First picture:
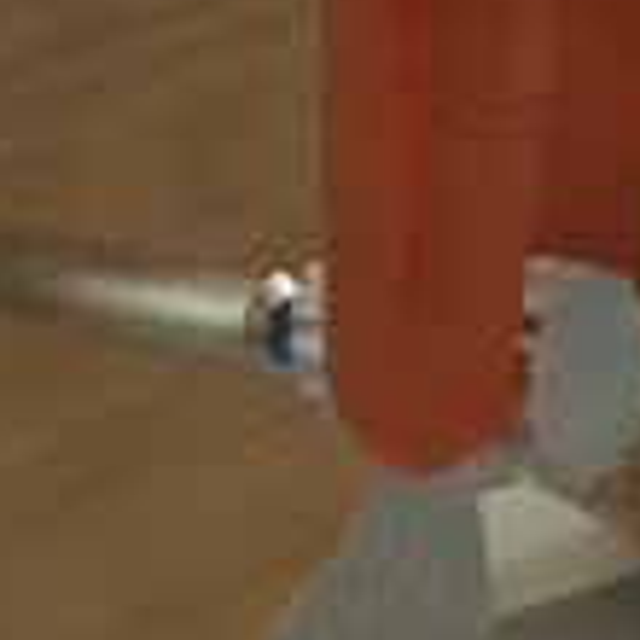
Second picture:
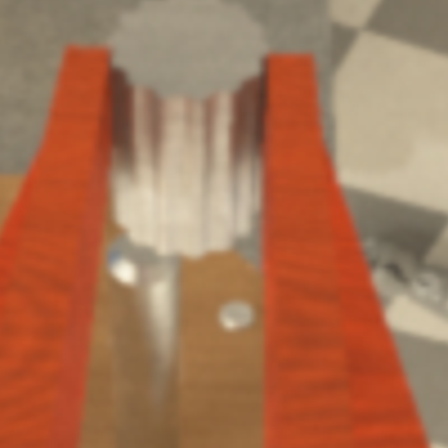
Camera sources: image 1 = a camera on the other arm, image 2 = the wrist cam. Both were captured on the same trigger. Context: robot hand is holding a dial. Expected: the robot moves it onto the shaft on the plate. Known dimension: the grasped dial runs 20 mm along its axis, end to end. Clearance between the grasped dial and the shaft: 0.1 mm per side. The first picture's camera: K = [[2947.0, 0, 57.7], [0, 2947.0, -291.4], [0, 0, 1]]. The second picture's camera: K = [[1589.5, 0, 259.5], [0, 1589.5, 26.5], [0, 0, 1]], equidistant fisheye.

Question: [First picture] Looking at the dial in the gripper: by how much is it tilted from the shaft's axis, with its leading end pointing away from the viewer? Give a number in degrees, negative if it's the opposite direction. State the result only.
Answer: 0
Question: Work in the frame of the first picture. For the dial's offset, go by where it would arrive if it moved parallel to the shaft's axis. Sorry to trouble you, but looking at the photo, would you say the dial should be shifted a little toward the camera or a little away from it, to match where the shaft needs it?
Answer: away
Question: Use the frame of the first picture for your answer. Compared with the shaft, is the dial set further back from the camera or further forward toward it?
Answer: Further forward
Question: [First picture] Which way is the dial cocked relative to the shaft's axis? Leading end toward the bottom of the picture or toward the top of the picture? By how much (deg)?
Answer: 0 degrees
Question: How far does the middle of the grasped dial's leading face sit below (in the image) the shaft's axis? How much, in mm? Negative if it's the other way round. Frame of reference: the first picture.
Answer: -1.3
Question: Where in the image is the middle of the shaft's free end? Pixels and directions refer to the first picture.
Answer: [289, 331]
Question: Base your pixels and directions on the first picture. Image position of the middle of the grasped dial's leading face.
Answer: [358, 326]
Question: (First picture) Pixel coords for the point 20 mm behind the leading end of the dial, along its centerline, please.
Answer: [588, 375]
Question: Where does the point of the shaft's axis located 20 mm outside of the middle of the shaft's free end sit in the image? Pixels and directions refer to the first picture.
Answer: [501, 377]
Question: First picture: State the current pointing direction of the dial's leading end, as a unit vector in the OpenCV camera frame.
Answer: [-0.67, 0.00, 0.74]
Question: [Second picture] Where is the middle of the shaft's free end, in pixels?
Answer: [144, 248]
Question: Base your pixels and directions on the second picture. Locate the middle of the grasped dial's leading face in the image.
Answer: [186, 202]
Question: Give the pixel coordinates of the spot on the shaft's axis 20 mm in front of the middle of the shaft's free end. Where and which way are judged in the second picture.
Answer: [142, 109]
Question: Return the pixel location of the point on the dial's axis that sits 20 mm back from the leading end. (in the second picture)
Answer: [188, 48]
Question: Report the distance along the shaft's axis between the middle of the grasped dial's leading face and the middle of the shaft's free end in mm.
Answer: 11.2 mm
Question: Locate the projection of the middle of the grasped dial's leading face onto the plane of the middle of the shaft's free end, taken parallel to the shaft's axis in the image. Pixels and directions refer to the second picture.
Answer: [184, 276]
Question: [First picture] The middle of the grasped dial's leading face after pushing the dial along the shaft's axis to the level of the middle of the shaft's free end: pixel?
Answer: [243, 302]
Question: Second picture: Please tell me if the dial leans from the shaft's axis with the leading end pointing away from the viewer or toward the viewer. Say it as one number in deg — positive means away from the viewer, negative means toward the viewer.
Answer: 0
